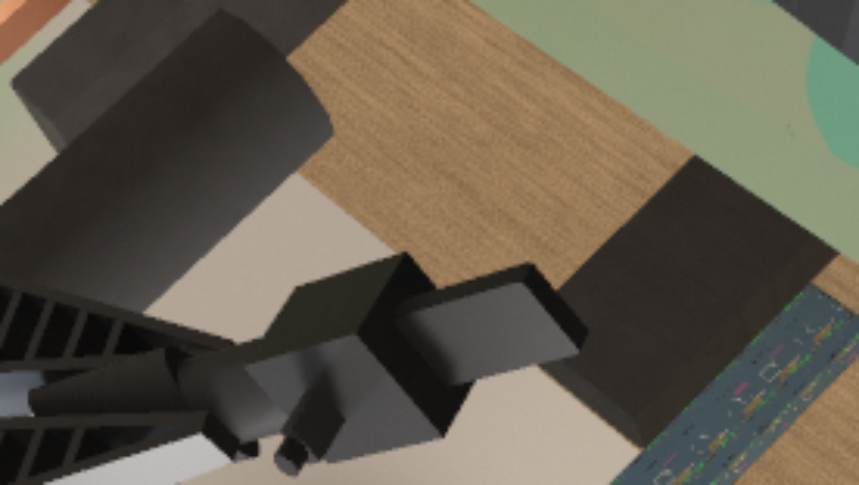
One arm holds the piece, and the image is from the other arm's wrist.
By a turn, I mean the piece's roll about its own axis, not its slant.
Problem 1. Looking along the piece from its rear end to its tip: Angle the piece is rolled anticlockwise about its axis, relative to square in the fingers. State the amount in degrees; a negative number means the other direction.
+16
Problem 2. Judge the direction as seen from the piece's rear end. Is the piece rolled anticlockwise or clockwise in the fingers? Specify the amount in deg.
anticlockwise, 16 degrees
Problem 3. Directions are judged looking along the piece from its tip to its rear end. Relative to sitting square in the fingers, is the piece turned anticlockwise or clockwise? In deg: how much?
clockwise, 16 degrees
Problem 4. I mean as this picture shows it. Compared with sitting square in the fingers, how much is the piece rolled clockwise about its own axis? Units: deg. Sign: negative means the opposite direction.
+16
